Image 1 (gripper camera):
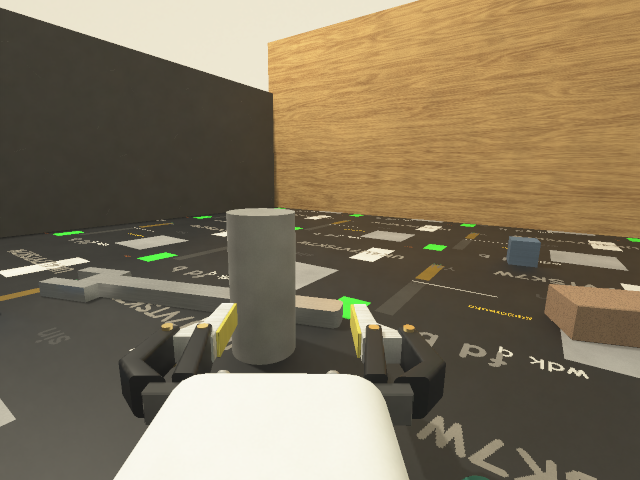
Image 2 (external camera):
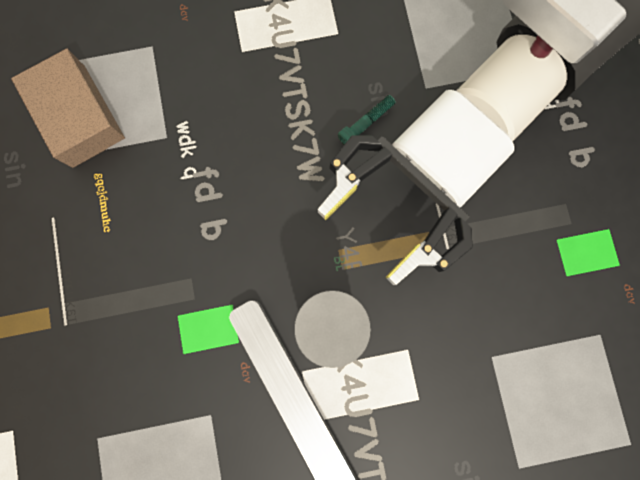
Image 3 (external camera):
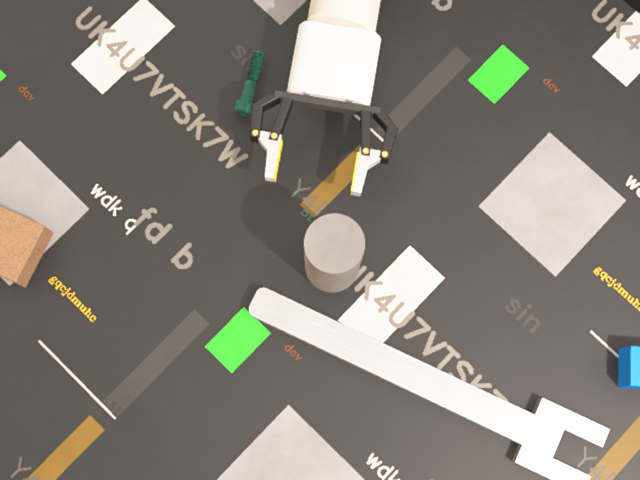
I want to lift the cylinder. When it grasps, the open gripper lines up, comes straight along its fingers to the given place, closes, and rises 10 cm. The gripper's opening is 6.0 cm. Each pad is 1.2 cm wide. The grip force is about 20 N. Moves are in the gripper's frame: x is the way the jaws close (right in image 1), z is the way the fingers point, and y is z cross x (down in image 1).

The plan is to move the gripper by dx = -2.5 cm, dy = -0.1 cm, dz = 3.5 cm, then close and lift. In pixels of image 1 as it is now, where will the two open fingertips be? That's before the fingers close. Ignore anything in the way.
[210, 288] and [304, 288]

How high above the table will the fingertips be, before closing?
5.0 cm

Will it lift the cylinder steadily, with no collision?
No.
